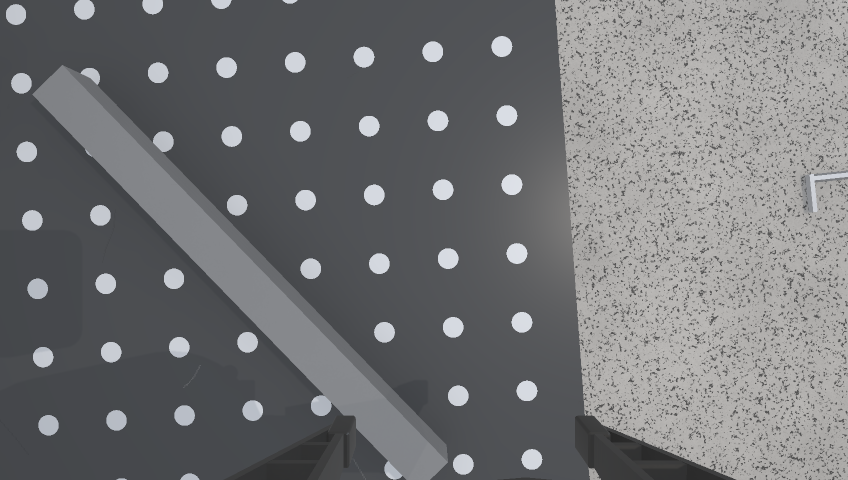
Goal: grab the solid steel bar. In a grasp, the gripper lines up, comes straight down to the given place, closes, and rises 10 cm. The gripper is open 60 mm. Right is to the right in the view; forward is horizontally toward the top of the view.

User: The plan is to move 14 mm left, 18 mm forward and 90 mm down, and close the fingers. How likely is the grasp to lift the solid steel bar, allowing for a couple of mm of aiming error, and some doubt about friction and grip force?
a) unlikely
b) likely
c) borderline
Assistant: a

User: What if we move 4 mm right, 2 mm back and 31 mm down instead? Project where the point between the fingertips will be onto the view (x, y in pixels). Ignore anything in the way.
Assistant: (470, 405)

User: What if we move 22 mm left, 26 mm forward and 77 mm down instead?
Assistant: (399, 305)

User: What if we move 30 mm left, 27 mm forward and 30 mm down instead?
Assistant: (366, 318)

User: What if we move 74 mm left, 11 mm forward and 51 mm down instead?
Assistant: (253, 354)

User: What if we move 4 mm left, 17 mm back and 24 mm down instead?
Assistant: (448, 460)

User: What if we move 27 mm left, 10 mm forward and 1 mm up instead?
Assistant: (367, 394)
